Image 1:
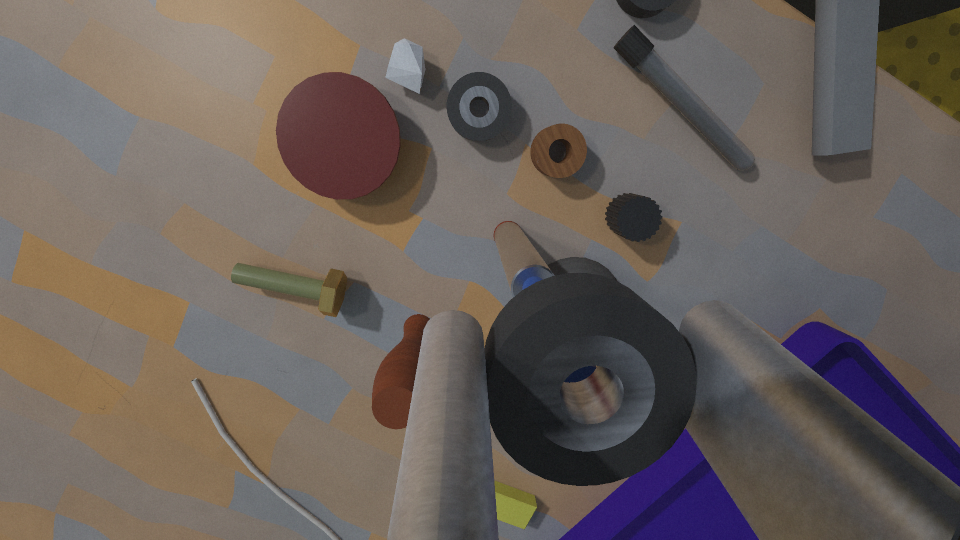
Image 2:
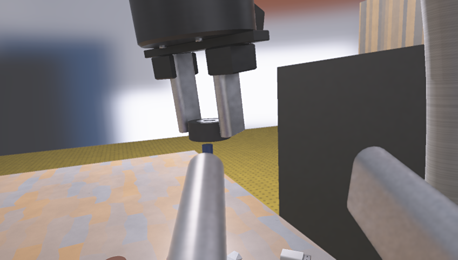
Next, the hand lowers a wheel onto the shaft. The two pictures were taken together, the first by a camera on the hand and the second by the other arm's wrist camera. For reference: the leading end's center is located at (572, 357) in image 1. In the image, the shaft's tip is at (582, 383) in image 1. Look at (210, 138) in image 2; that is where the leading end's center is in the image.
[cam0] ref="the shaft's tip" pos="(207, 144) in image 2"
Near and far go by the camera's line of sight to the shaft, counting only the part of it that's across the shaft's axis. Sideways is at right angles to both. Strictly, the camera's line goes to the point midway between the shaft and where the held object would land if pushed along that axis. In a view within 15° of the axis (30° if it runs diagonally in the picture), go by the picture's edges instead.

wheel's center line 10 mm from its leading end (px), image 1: (586, 384)
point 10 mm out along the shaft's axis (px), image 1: (596, 411)
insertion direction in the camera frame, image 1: [-0.02, -0.24, 0.97]
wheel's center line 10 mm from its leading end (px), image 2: (209, 124)
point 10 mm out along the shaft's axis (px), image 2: (206, 131)
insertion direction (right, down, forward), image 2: [0.04, 0.99, 0.15]
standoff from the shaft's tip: 3 mm
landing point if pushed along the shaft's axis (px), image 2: (210, 142)
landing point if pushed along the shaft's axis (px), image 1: (568, 350)

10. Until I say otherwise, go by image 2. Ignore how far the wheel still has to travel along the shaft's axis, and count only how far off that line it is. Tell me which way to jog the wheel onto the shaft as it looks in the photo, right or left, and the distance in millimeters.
Left, 3 millimeters

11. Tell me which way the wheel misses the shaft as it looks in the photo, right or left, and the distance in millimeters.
Right, 3 millimeters

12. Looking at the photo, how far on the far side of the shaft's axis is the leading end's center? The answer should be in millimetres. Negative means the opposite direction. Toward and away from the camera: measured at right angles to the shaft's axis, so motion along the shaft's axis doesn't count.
7

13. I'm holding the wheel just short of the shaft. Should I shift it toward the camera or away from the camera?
I should shift it toward the camera.

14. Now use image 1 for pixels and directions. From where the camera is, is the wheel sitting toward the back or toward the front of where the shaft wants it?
front
